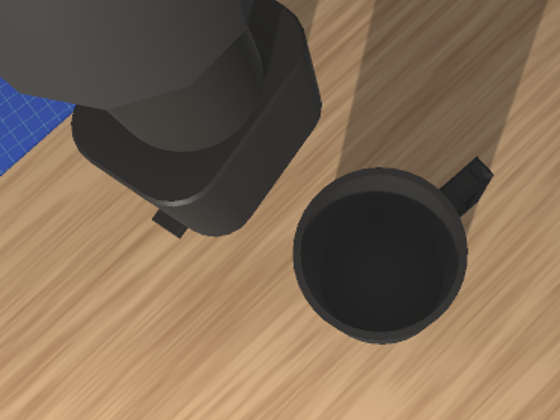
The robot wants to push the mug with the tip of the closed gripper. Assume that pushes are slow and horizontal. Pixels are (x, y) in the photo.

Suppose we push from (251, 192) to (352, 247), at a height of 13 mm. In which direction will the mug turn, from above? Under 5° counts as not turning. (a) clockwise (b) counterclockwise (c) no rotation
c

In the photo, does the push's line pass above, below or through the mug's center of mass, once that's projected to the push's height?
Through it

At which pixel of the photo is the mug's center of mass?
(389, 260)
